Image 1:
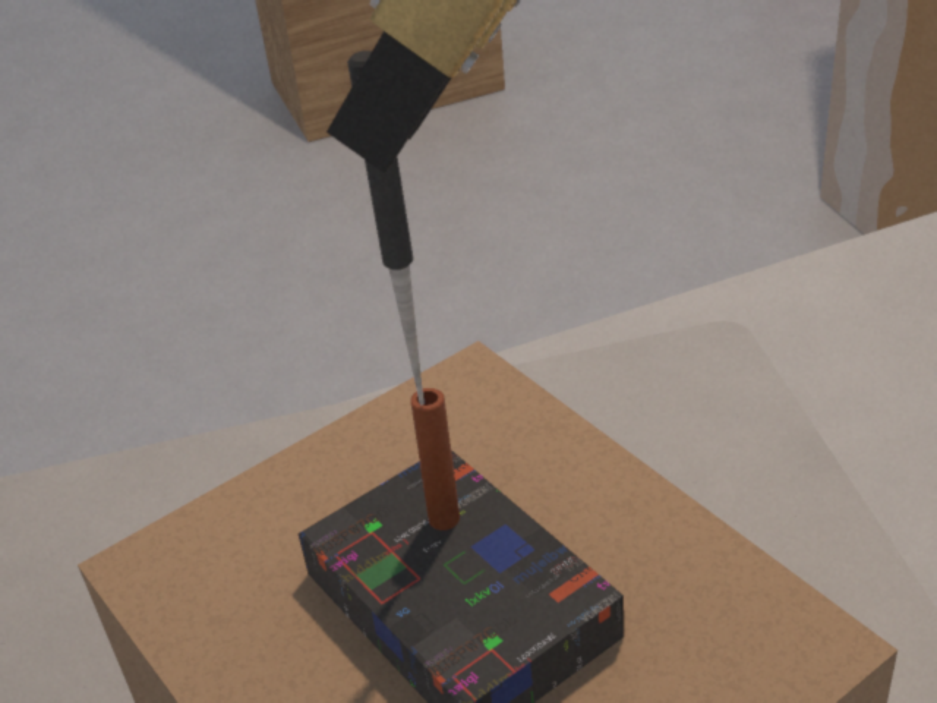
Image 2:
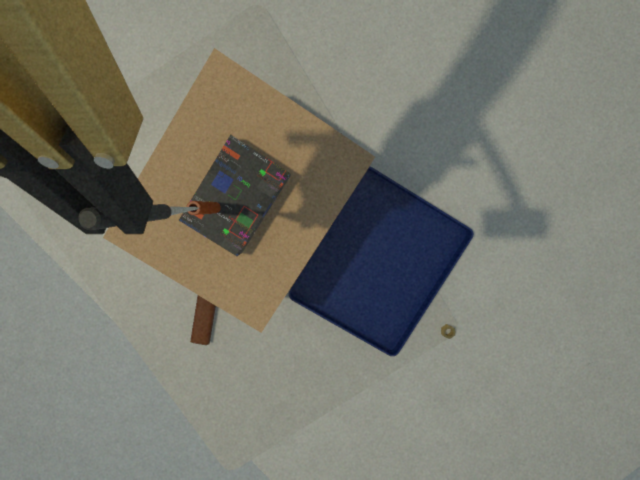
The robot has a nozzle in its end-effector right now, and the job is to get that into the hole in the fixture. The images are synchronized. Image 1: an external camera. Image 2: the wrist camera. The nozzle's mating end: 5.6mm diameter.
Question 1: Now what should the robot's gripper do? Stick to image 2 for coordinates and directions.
Move the nozzle 3.7 mm further from the camera. Then guide it straight in.
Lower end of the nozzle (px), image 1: (421, 403)
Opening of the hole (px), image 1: (427, 398)
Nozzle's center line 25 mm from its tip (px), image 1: (409, 331)
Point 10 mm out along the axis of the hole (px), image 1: (423, 371)
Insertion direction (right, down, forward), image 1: [0.08, 0.77, 0.63]
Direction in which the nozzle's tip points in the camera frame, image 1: [0.11, 0.79, 0.60]
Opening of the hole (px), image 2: (193, 207)
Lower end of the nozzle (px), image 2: (198, 208)
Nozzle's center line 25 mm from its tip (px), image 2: (182, 209)
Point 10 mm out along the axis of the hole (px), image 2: (187, 208)
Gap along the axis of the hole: 1.1 mm
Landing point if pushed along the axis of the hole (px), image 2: (198, 208)
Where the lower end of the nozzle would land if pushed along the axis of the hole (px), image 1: (422, 406)
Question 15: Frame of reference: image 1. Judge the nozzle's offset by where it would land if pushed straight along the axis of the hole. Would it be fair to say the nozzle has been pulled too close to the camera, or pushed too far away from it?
pulled
